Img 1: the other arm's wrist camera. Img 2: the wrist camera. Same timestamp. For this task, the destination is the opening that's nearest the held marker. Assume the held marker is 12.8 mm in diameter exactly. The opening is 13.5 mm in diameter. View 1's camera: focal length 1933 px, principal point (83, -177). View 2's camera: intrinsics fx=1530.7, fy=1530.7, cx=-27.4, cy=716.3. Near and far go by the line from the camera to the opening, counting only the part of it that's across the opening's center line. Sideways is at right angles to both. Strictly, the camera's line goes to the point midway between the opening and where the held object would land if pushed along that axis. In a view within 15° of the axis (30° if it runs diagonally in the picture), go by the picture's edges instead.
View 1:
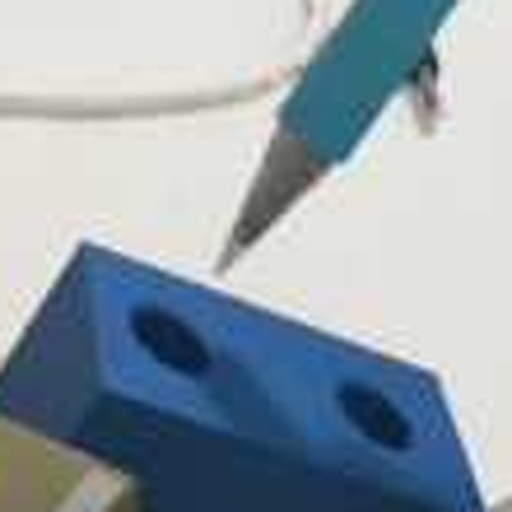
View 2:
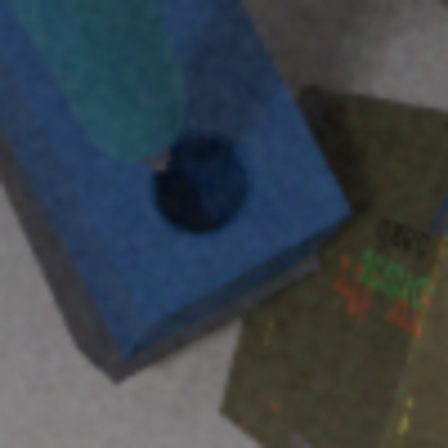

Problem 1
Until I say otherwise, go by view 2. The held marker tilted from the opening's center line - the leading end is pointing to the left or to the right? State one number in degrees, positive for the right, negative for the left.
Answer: 12.9

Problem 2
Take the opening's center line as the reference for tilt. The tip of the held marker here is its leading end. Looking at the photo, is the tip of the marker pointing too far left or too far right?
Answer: It's pointing too far right.
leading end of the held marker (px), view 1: (217, 273)
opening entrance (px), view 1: (172, 337)
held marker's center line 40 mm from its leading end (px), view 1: (366, 57)
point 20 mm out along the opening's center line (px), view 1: (239, 239)
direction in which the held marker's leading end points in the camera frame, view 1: [-0.55, 0.83, 0.11]
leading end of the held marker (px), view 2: (161, 165)
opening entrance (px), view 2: (201, 184)
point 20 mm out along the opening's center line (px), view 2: (224, 142)
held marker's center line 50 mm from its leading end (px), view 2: (100, 32)
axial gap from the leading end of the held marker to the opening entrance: 9.3 mm
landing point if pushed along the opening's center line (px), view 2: (153, 183)
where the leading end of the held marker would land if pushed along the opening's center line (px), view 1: (186, 318)

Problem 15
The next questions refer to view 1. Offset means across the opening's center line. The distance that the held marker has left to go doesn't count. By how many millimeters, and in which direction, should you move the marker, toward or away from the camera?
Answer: 6.9 mm toward the camera

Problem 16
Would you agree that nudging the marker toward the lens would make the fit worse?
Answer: No
